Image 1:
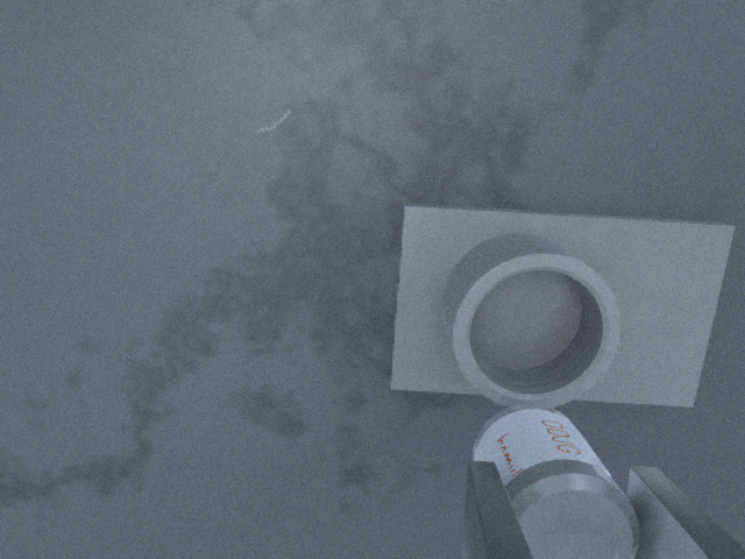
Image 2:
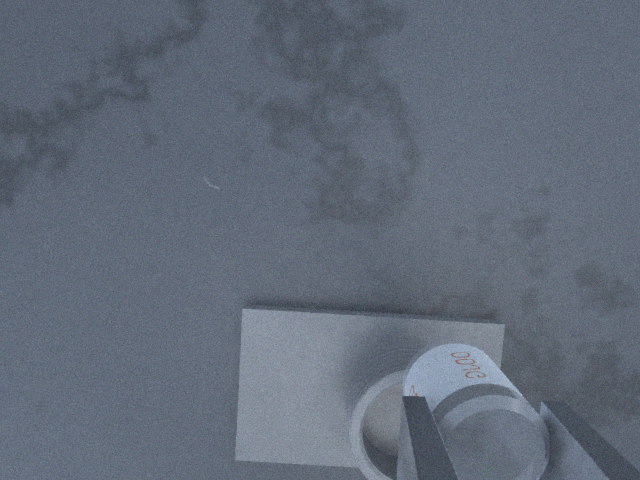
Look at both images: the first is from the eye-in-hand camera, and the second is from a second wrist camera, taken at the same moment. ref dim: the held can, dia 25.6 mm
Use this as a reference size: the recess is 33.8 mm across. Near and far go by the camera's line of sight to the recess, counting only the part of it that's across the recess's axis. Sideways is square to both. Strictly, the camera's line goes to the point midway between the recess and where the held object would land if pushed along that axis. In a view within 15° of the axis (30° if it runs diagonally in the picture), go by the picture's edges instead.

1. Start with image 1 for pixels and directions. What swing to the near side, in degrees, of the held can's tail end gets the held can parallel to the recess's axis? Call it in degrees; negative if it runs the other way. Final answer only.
-5

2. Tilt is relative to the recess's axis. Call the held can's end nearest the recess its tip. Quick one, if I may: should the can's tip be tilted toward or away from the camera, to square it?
Toward

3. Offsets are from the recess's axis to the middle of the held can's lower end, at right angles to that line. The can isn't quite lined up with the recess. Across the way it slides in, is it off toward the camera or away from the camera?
away

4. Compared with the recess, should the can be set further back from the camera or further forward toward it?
Further forward

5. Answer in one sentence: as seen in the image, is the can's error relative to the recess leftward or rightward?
Its error is leftward.

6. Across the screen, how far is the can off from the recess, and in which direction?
16 mm to the left
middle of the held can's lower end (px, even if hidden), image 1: (525, 450)
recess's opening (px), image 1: (537, 335)
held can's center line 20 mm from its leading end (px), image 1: (548, 497)
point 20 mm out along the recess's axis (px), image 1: (561, 368)
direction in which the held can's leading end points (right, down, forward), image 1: [0.03, -0.19, 0.98]
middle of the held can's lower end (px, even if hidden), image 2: (447, 380)
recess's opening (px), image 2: (417, 435)
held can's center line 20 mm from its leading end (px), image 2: (470, 418)
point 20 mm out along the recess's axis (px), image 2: (431, 470)
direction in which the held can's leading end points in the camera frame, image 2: [-0.02, -0.18, 0.98]
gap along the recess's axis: 15 mm
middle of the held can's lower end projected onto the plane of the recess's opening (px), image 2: (434, 361)
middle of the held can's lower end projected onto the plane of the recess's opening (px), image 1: (511, 419)
